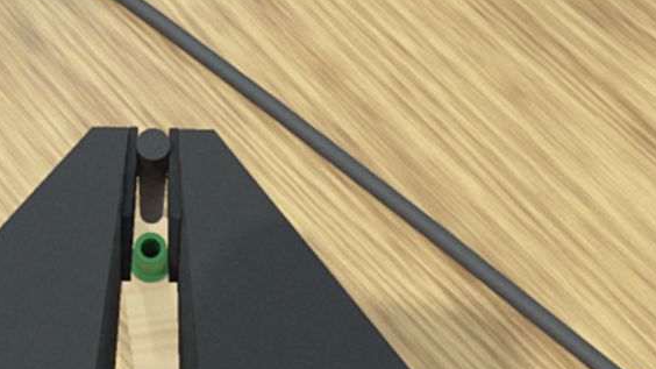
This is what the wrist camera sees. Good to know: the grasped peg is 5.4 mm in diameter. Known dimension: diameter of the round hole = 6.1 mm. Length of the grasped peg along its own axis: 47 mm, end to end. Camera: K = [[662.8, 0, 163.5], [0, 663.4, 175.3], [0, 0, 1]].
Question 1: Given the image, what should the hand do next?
It's lined up and straight, so guide it straight in.
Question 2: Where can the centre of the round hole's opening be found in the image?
(150, 248)
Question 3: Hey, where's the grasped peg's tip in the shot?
(151, 212)
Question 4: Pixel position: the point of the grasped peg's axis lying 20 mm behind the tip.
(152, 188)
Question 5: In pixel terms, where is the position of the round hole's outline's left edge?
(140, 248)
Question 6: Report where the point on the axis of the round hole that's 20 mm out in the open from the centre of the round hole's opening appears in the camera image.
(150, 234)
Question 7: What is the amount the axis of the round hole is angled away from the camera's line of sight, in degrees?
10
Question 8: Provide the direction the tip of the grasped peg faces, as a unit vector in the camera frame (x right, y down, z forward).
[-0.02, 0.29, 0.96]
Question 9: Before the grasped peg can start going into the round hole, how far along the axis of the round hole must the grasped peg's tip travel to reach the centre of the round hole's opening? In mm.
Can't tell exactly from nearly end-on: about 41 to 62 mm. A side view would settle it.
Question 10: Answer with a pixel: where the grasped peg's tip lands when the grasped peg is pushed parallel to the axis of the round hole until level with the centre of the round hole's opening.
(150, 247)
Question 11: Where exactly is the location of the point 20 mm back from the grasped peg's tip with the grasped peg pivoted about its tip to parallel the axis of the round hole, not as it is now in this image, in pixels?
(152, 189)
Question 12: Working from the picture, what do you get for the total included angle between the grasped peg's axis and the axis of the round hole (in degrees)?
0
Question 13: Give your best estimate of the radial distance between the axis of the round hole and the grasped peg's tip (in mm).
0.1
